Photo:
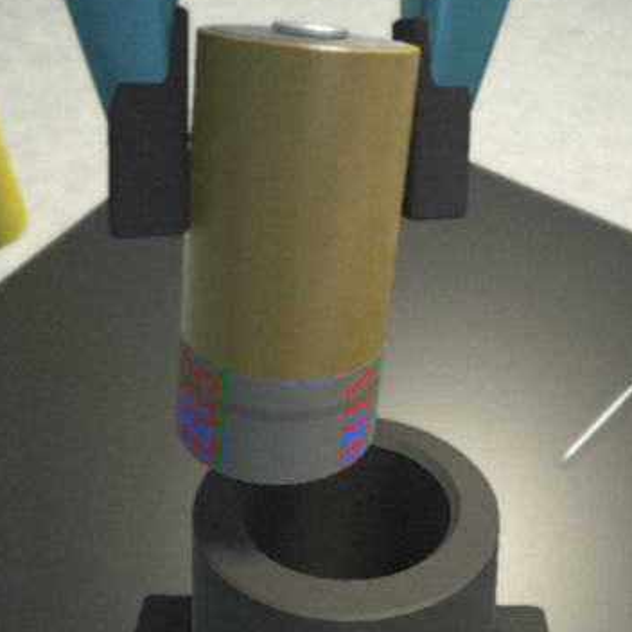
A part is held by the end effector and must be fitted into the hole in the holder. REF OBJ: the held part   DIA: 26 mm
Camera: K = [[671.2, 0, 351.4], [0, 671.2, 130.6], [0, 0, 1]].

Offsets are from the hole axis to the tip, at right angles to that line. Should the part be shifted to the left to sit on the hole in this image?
No

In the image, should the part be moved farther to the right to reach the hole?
Yes

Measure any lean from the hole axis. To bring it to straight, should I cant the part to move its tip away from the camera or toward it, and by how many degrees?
Tip toward the camera, 5°

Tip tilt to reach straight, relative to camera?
5° toward the camera.

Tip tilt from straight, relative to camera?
5° away from the camera.

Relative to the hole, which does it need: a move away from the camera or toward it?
away

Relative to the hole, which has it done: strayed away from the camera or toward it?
toward

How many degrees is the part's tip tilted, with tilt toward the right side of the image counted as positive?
-4°
